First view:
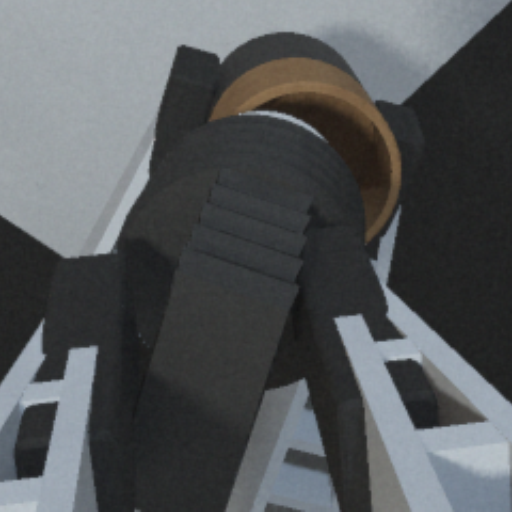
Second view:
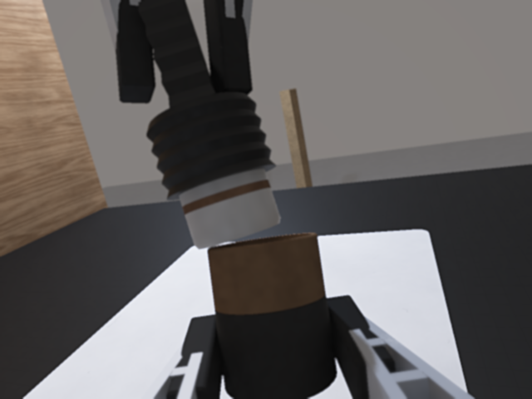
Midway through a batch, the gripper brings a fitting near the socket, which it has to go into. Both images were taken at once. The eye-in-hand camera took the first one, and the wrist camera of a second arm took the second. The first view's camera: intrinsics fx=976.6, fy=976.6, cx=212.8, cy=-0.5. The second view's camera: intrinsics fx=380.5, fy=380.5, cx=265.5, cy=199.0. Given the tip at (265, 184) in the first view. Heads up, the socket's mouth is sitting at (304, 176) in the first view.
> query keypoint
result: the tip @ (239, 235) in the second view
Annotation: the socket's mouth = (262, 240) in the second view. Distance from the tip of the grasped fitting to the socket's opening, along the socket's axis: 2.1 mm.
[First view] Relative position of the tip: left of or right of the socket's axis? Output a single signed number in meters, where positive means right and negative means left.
-0.006
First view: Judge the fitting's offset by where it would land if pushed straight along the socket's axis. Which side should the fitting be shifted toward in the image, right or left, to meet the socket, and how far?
Right, 6 mm
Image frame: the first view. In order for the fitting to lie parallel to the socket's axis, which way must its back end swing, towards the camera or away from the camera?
away
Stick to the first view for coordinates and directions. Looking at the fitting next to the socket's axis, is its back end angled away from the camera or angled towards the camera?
towards
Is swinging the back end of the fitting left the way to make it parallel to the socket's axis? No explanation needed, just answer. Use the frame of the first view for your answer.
no
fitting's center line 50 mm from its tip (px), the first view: (213, 351)
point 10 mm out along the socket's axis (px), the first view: (312, 201)
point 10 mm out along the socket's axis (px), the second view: (256, 203)
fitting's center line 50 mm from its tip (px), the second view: (182, 57)
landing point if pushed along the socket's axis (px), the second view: (240, 243)
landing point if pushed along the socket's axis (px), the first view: (264, 179)
